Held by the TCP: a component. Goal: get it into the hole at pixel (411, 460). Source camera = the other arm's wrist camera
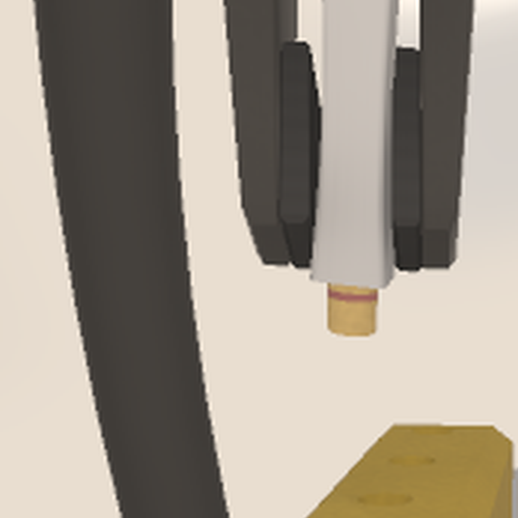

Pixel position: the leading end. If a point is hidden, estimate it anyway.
(351, 330)
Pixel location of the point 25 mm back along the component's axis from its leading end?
(360, 23)
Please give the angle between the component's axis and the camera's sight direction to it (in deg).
76°
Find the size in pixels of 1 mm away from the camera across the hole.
2.1
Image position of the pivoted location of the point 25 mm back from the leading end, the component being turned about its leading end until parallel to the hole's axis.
(342, 24)
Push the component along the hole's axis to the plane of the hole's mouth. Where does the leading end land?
(355, 468)
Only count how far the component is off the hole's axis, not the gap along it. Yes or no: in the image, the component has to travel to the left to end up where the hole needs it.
No
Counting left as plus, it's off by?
5.2 mm
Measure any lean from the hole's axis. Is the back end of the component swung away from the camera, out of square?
No
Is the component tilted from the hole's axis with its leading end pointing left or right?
left
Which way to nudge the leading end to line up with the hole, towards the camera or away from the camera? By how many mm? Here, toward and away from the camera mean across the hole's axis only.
away, 3.3 mm
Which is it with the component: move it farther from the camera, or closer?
Move it farther from the camera, 3.3 mm.
